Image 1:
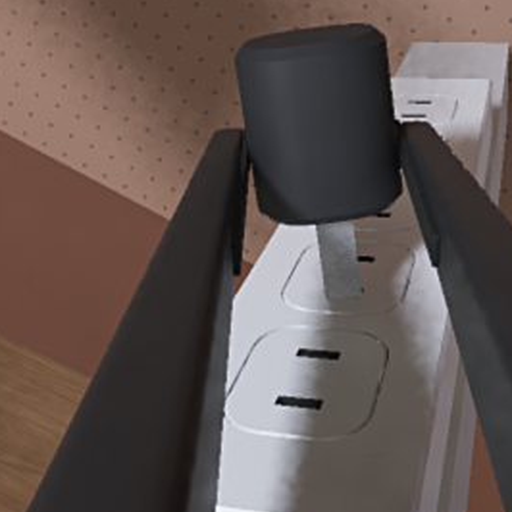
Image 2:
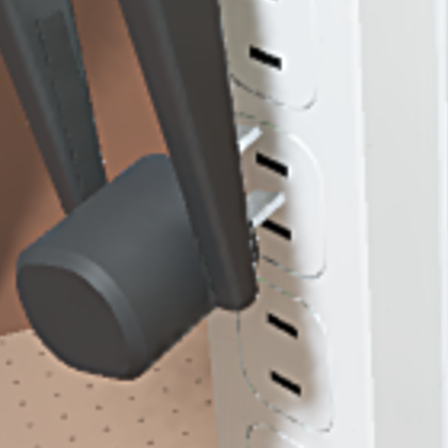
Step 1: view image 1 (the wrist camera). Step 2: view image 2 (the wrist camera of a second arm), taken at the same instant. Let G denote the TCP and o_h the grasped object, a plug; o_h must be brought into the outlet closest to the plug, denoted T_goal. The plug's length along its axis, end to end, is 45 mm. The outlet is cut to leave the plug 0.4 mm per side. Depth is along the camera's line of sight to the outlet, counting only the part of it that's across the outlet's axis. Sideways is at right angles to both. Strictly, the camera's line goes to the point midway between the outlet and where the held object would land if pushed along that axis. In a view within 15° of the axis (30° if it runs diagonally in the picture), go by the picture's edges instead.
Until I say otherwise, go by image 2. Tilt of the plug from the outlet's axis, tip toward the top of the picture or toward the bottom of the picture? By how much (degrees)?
7° up

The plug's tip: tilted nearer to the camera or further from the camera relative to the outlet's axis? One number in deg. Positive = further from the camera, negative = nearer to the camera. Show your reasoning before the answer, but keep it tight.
If it were straight, the plug would be seen about 54° from end-on
It's seen about 53° from end-on
Its back end leans 54 - 53 = 1° nearer to the camera, so its tip points further from the camera
So: 1

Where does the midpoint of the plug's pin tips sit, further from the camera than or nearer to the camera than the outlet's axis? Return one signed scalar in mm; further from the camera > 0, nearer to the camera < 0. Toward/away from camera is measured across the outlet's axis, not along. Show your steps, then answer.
Image 2: tip at [258, 161], outlet at [273, 196]
Image 1: tip at [342, 283], outlet at [350, 274]
Let g be the gap along the axis, d the offset away from image 2's camera, and s the offset downward in image 2
s ≈ -6.3 mm
In image 2 it looks -1.0 mm out along the axis: 0.81 g + 0.58 d + 0.01 s = -1.0
In image 1 it looks -1.6 mm across the axis (right is positive): 0.87 d - 0.5 s = -1.6
Solving: g = 2.8 mm, d = -5.5 mm
So: -5.5

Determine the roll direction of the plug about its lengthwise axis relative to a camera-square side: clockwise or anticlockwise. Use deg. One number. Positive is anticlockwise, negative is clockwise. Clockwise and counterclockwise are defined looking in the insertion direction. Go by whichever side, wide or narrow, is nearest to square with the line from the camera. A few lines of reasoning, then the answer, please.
Across its tip, its midline runs from [245, 124] to [272, 198]
Square to the camera, that would run from [231, 128] to [286, 194]
So it's rolled about 32° clockwise
So: -32

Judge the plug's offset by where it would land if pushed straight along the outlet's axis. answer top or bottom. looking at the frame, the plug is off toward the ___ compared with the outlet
top

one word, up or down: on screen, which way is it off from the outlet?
up

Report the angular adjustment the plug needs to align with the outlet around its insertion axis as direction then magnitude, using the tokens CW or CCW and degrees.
CW 15

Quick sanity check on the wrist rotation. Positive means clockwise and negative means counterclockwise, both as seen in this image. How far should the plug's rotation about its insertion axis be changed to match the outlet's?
15°

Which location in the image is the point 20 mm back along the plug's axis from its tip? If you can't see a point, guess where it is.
[181, 227]

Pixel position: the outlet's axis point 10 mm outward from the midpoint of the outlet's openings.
[232, 223]

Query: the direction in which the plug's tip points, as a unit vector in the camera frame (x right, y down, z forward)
[0.61, -0.44, 0.66]

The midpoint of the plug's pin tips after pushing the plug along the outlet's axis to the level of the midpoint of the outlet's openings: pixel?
[270, 154]

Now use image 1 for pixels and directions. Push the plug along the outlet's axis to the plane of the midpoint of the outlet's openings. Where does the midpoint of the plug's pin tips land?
[342, 296]

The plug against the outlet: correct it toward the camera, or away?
away

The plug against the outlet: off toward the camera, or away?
toward the camera
